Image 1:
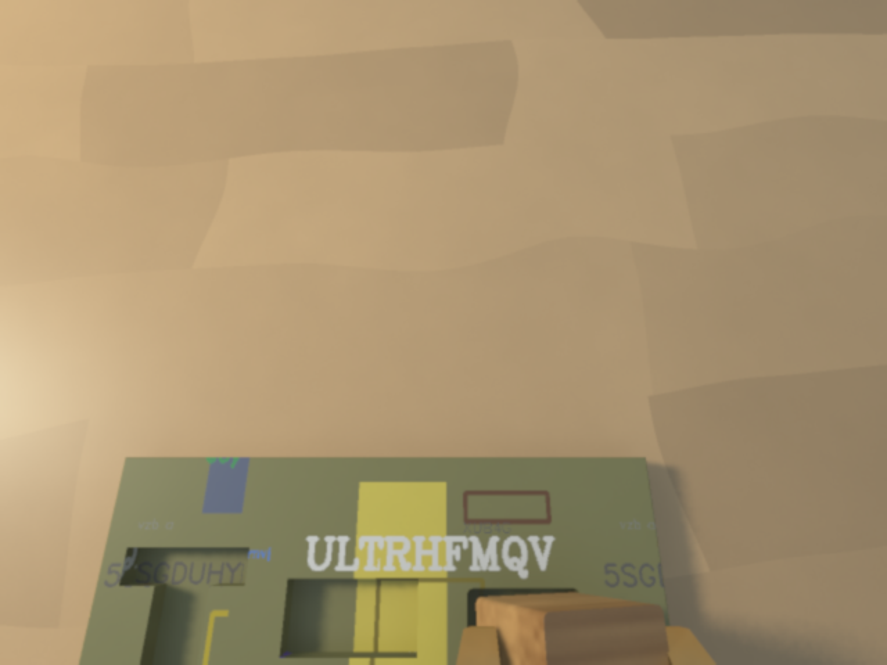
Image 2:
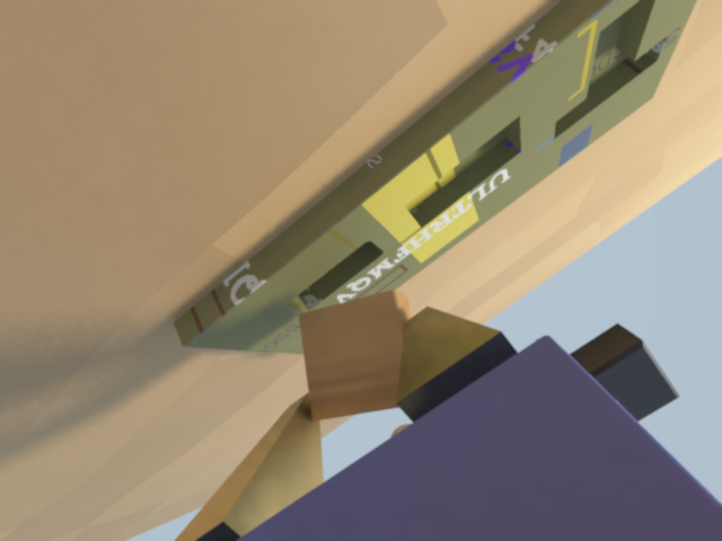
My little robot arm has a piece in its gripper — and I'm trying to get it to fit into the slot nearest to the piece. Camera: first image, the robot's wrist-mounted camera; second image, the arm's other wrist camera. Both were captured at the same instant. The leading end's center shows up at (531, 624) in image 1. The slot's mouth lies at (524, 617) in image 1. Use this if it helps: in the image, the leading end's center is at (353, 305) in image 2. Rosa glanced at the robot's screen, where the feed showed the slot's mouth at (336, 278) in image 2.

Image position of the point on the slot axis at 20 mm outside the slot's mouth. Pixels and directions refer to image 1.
(538, 632)
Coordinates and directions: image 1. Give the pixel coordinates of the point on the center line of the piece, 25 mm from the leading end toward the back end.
(597, 642)
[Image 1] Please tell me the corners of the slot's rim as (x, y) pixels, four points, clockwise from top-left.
(466, 588), (579, 588), (585, 647), (467, 647)
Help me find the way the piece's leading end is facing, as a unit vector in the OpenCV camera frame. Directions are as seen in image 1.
[-0.39, 0.35, 0.85]
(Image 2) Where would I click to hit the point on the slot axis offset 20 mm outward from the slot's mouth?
(371, 334)
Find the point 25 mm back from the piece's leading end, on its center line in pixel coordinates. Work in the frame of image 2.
(368, 395)
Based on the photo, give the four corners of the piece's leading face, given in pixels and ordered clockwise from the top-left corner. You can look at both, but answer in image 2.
(296, 314), (395, 288), (408, 295), (317, 318)
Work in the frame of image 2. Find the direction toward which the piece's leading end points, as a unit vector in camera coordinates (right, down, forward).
[-0.17, -0.95, 0.28]
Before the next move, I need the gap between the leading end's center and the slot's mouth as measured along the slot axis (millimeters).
10 mm
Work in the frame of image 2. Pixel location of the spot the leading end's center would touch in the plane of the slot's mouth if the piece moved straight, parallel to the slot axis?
(336, 278)
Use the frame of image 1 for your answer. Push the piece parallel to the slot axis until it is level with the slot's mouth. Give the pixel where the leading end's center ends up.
(524, 617)
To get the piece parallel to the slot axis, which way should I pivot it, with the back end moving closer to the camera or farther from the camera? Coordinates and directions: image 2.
Closer
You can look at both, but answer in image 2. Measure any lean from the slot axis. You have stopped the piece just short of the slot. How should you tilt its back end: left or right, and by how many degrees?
Right, 22°
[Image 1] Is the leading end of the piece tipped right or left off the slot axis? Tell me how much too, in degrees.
Left, 23°
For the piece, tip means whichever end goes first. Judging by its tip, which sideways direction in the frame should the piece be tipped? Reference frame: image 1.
Right
